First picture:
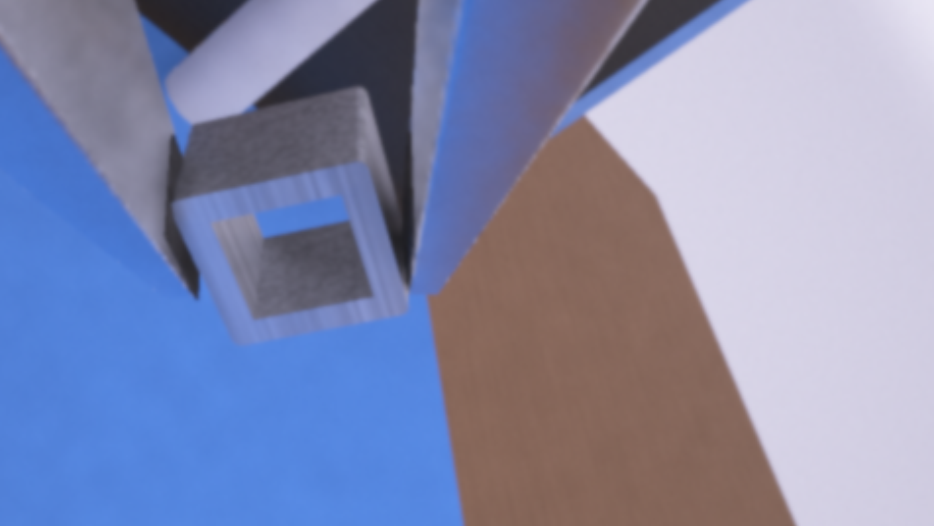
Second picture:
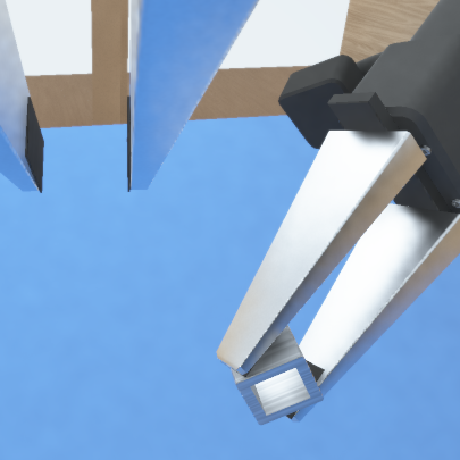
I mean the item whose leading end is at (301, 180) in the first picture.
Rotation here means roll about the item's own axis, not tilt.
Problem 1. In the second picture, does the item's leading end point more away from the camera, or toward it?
Toward
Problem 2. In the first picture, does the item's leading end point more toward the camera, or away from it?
Away
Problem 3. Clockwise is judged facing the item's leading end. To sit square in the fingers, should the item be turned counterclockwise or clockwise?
Counterclockwise
